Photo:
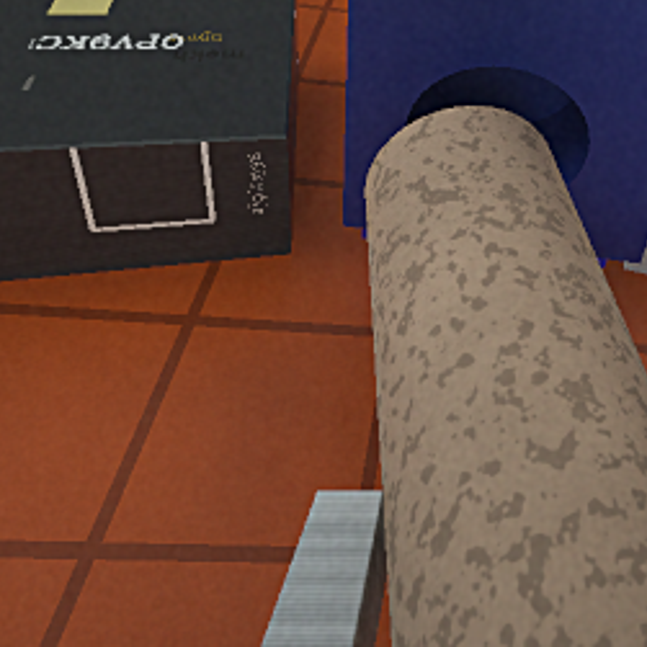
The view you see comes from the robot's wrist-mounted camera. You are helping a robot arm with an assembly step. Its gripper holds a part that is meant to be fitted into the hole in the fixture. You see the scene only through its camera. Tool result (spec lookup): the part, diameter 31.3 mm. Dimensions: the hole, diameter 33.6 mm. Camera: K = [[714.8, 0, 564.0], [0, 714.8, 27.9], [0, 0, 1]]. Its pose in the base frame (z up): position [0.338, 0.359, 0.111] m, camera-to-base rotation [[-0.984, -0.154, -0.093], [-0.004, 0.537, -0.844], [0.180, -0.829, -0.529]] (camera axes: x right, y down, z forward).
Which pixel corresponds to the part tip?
(462, 185)

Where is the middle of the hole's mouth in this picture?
(497, 141)

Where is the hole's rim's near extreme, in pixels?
(509, 67)

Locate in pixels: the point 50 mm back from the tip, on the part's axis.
(534, 483)

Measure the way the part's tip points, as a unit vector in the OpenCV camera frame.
[-0.28, -0.45, 0.85]

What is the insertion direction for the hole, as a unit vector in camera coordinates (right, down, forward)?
[0.00, -0.54, 0.84]

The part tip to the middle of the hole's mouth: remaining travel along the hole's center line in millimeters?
12.7 mm

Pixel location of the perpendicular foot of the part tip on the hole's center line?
(491, 192)

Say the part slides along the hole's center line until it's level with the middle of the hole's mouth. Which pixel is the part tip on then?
(471, 134)

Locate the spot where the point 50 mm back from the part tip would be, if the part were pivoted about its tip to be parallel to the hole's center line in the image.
(404, 522)

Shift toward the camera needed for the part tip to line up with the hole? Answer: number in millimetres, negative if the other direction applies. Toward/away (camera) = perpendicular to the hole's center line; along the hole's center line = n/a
-0.8

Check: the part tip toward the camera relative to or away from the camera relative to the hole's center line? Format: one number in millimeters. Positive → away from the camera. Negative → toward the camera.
-0.8

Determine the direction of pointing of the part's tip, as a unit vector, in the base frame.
[0.26, -0.96, -0.13]

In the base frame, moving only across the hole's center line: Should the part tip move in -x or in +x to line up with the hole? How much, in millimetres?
-x, 5.0 mm

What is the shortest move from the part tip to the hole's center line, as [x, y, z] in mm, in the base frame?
[-5.0, 0.0, -0.7]

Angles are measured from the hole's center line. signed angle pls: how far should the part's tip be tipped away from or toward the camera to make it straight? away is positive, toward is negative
-7°

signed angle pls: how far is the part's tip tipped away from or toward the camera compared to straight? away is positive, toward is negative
+7°

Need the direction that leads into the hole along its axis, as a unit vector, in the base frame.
[0.00, -1.00, 0.00]

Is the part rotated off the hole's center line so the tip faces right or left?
Left

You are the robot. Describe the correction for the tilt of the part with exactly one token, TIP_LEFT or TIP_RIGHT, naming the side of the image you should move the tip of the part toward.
TIP_RIGHT

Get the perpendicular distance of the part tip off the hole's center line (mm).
5.0 mm
